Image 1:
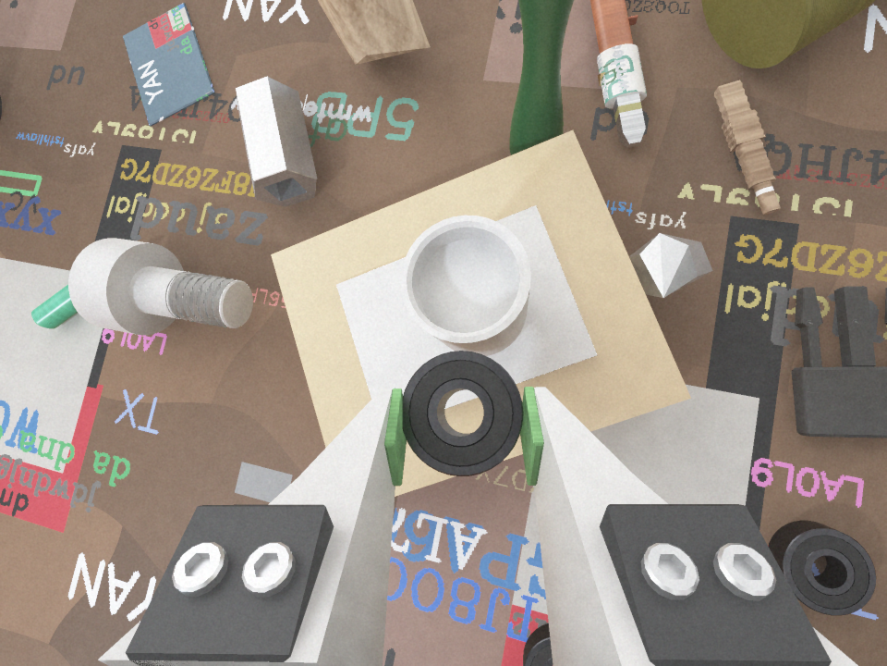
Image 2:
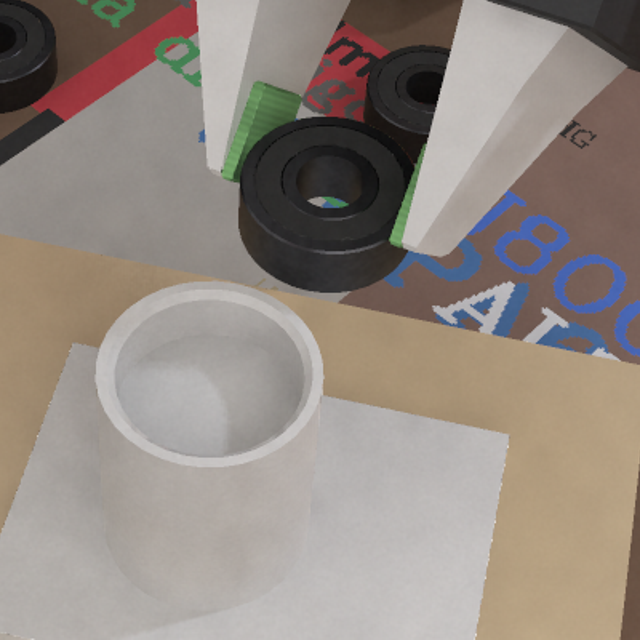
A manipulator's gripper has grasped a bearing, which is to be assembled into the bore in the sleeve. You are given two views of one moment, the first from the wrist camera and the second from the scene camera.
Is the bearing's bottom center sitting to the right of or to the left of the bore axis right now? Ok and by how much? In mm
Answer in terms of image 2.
right, 15 mm

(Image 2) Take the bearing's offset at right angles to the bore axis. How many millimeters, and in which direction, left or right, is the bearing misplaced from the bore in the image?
15 mm, right

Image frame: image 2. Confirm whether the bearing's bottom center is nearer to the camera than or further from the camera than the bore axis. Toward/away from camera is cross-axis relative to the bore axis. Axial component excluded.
further

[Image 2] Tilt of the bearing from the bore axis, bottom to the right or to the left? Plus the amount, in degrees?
0 deg
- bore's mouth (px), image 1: x=464, y=278
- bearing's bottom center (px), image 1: x=465, y=411
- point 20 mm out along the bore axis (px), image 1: x=452, y=251
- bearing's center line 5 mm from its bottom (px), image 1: x=462, y=411
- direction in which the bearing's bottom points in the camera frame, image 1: [0.18, 0.14, 0.97]
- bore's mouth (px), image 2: x=209, y=370
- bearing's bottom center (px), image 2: x=326, y=222
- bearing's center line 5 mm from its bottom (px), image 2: x=328, y=200
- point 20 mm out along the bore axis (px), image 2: x=211, y=280
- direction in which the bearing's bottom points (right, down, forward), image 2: [-0.04, 0.65, 0.76]
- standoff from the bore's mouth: 1 mm
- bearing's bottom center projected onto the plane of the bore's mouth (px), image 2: x=325, y=224
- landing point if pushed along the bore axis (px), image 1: x=466, y=411

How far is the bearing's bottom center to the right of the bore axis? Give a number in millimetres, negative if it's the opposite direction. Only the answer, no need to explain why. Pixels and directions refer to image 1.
0
